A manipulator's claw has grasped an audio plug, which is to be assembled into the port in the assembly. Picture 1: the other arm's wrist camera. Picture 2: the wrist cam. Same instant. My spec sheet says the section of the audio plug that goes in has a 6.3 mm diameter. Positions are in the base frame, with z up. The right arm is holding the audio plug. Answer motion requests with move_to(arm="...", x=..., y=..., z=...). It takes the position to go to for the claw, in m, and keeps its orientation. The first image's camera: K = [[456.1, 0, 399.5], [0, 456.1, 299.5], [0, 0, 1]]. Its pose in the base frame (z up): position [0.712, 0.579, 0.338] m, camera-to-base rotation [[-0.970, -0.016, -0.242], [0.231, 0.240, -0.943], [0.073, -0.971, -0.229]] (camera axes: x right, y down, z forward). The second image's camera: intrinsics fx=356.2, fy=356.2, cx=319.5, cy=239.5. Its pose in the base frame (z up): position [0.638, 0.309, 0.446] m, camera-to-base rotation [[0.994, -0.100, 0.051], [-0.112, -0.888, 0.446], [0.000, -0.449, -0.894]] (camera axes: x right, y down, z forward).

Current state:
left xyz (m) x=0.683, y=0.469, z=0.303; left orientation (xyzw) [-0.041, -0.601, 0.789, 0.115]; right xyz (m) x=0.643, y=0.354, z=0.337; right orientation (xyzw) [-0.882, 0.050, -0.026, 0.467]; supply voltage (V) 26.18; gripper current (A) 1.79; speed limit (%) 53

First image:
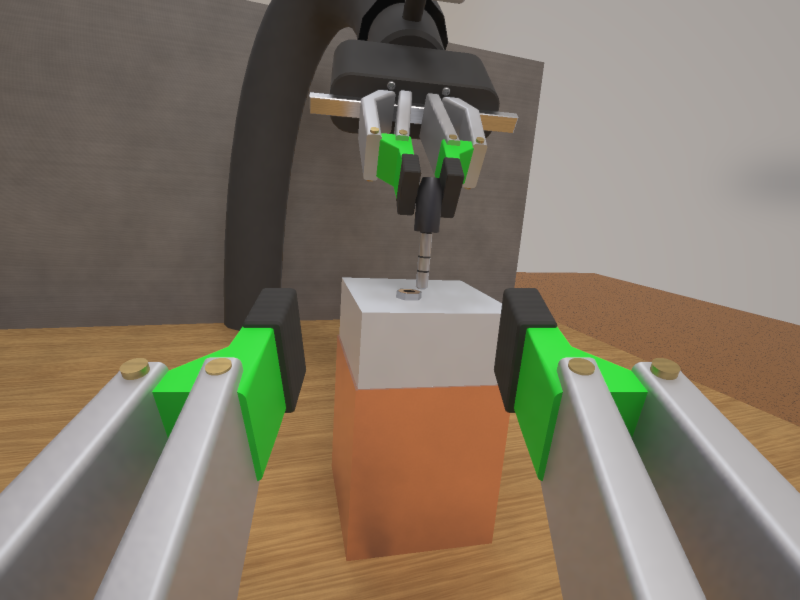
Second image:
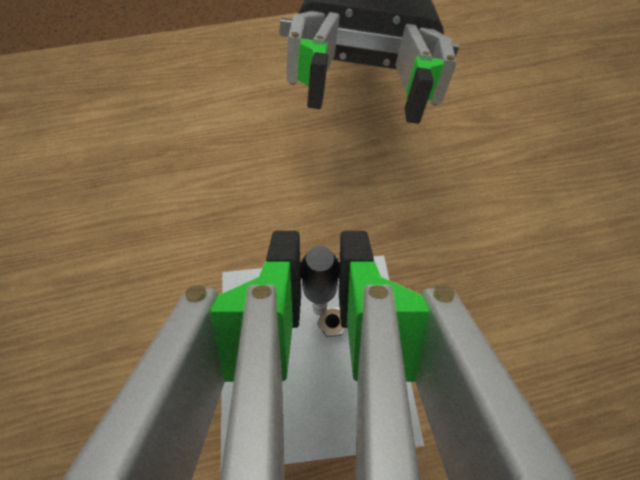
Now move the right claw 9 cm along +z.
move_to(arm="right", x=0.643, y=0.354, z=0.427)
